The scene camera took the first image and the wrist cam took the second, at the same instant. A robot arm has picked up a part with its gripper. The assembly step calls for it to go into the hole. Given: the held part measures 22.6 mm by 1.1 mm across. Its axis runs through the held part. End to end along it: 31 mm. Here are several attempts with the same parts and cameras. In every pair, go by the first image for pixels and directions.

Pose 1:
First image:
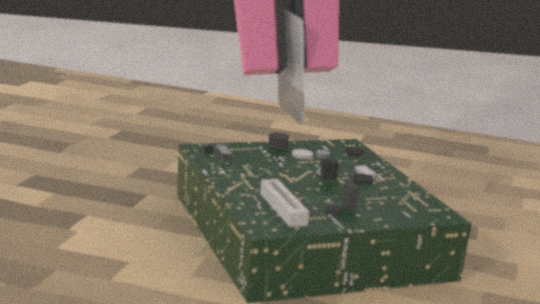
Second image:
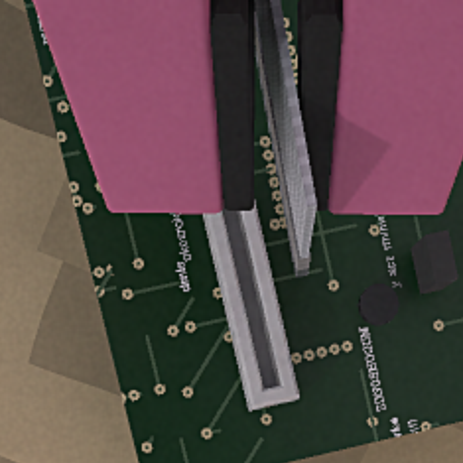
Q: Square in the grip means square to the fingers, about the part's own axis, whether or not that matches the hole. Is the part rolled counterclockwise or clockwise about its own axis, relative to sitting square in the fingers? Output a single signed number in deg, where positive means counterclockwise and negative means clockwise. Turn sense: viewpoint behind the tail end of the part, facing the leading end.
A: +11
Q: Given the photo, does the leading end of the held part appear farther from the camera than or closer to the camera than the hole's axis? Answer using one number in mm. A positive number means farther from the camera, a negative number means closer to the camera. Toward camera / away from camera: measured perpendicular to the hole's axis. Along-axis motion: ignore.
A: +8.3
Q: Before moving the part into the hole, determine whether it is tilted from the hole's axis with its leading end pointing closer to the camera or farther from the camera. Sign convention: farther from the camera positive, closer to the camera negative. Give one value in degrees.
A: +2
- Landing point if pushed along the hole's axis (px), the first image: (284, 184)

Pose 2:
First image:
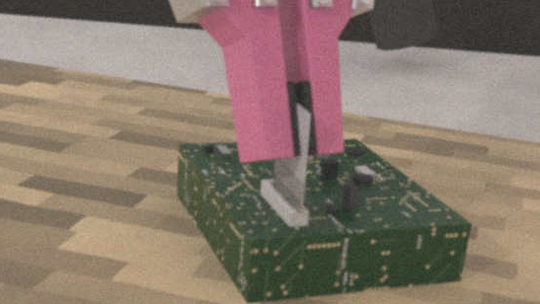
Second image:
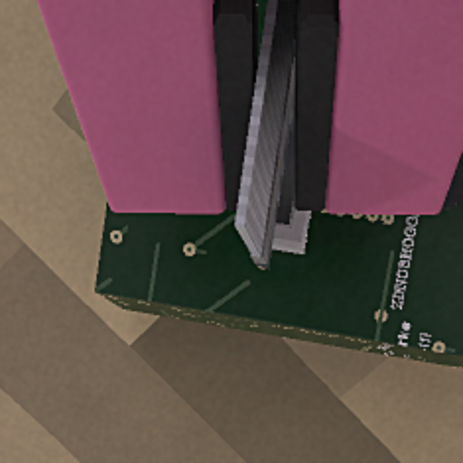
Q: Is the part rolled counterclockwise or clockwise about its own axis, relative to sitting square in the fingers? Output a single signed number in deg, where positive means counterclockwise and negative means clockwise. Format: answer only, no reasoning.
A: -9
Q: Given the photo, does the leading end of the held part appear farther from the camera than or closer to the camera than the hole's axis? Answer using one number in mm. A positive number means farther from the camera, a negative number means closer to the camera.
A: -4.8
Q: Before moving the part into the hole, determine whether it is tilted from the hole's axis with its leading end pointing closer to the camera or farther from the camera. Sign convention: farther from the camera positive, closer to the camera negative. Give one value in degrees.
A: +2
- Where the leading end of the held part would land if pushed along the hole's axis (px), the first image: (287, 200)

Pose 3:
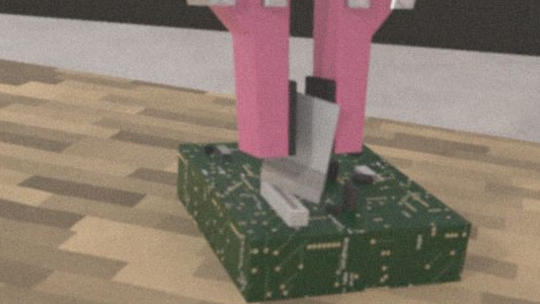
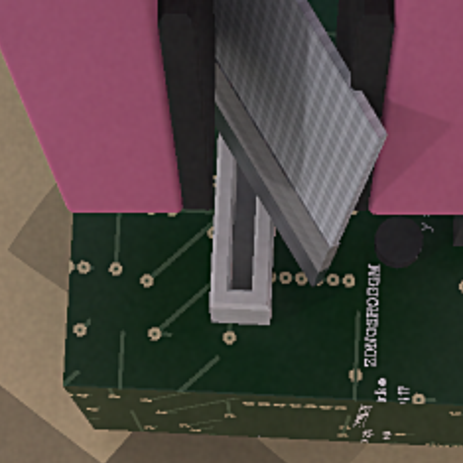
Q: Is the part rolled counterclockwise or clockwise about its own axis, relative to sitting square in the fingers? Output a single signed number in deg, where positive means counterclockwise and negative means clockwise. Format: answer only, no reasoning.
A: +32
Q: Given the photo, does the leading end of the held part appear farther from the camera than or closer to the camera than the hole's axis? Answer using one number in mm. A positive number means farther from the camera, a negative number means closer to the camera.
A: -1.4
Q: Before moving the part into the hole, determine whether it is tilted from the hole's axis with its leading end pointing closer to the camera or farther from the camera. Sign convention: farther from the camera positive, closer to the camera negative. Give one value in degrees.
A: -2
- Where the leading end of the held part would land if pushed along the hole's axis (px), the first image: (289, 196)

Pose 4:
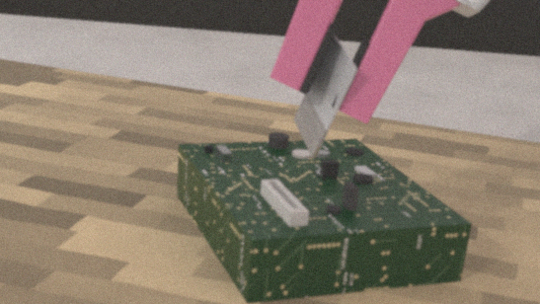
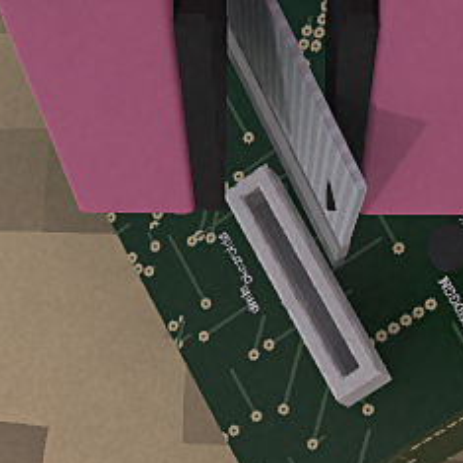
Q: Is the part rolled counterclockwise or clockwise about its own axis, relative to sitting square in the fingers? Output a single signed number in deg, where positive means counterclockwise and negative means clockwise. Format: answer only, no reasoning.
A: +27
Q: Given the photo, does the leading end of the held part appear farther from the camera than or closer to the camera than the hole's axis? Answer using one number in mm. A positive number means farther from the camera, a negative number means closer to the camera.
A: +6.8
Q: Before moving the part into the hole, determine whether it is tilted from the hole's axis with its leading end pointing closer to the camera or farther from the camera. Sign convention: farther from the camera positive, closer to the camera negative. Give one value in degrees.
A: +9
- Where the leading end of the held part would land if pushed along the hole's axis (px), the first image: (299, 187)

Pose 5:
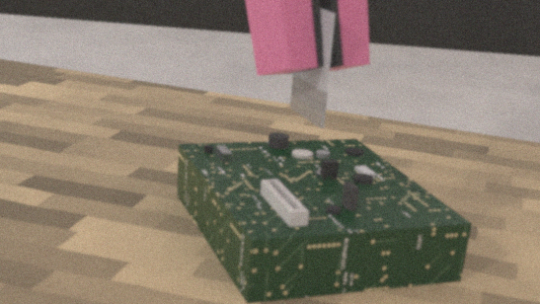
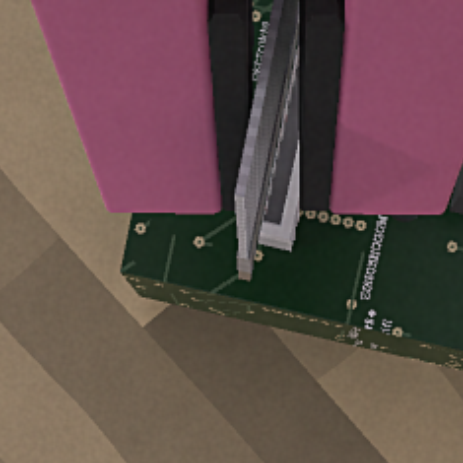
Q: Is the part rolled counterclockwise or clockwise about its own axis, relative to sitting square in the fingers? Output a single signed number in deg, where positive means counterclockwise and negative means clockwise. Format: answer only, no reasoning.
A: -12
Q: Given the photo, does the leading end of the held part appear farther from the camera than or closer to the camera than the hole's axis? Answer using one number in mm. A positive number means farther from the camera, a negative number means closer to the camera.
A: -11.1
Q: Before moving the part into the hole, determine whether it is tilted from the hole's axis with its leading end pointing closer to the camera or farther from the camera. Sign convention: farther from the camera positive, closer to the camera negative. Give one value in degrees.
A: -2
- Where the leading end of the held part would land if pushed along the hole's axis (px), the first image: (297, 208)

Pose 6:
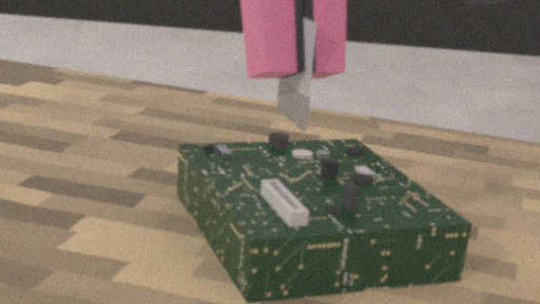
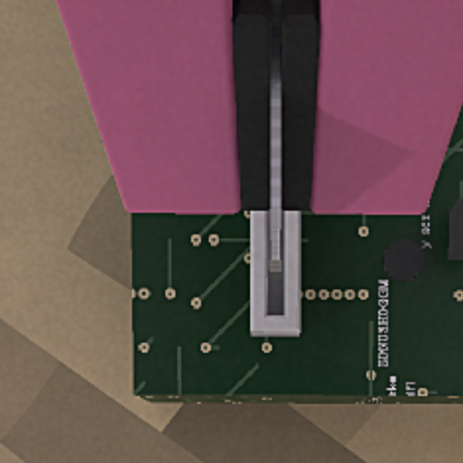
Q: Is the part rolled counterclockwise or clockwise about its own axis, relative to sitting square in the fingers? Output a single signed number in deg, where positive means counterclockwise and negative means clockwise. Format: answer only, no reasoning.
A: 0
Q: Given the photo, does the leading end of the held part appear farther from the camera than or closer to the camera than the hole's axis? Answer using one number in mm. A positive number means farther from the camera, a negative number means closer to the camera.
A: 0.0
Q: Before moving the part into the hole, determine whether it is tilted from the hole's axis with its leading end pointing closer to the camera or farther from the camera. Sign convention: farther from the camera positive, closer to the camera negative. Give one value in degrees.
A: 0
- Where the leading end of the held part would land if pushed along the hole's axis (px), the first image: (284, 194)
